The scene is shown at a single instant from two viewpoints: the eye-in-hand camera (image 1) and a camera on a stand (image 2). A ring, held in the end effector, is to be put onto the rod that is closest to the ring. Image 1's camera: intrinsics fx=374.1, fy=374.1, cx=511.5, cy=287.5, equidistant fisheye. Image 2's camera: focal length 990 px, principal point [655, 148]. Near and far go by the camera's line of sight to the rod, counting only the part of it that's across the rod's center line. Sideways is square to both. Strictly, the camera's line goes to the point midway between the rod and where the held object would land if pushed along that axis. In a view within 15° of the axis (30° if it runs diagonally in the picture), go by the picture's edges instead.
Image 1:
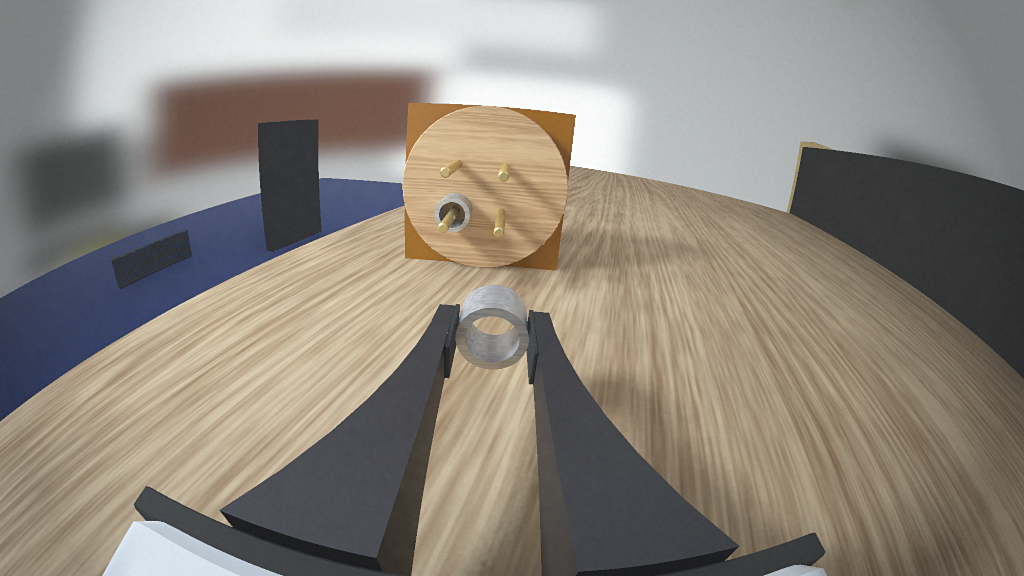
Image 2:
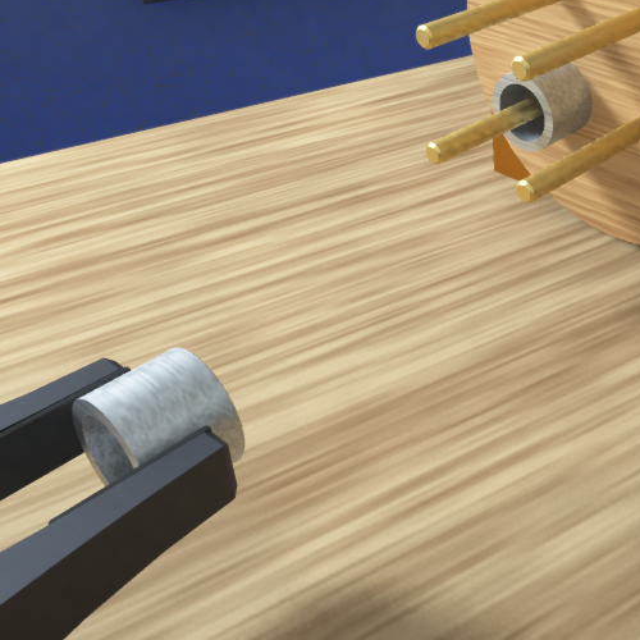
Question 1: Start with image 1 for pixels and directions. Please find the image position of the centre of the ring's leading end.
[494, 314]

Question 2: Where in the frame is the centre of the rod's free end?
[498, 232]

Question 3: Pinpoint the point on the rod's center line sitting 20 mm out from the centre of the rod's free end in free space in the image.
[497, 242]

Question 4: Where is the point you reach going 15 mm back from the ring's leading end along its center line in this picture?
[492, 335]

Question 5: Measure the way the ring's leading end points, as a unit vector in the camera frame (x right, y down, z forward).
[-0.01, -0.42, 0.91]

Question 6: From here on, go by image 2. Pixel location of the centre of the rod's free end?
[523, 193]

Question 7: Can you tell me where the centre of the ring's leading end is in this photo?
[205, 404]

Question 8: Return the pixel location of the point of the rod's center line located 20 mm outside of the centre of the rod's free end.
[465, 225]

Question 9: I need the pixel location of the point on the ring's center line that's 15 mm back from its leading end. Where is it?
[129, 449]

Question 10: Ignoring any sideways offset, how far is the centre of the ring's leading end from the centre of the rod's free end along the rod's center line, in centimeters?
9.0 cm

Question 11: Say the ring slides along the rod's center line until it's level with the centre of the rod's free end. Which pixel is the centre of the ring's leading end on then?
[529, 215]

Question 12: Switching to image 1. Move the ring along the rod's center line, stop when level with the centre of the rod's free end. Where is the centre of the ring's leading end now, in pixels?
[501, 242]

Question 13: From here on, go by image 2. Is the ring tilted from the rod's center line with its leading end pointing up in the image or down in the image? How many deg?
up, 1 deg

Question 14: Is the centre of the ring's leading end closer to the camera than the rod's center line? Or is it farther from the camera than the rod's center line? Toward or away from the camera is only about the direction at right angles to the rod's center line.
farther

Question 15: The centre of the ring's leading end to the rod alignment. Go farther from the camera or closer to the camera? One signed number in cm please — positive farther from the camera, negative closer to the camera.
-0.2
